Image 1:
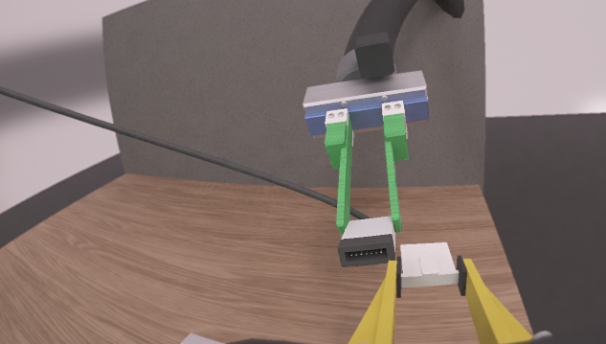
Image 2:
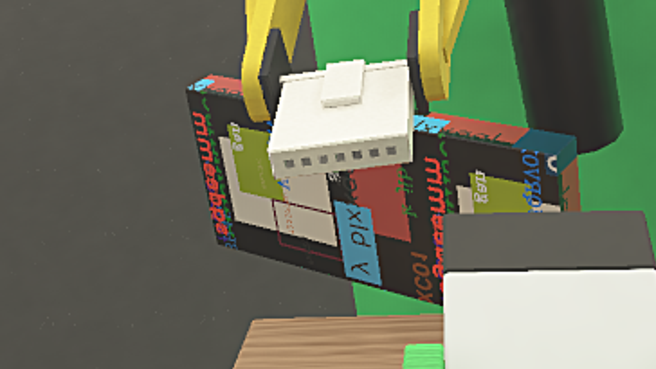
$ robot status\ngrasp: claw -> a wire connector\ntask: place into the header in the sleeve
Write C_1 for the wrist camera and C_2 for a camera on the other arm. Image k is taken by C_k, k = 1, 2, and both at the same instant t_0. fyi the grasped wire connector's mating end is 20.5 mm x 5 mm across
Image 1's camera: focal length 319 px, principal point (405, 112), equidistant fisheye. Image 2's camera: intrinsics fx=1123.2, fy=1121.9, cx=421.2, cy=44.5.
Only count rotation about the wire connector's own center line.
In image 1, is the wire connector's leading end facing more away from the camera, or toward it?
Away
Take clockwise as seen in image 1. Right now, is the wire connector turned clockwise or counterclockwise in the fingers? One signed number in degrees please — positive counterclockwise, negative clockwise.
1
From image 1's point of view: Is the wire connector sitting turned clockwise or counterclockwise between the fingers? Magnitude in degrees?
Counterclockwise, 1°
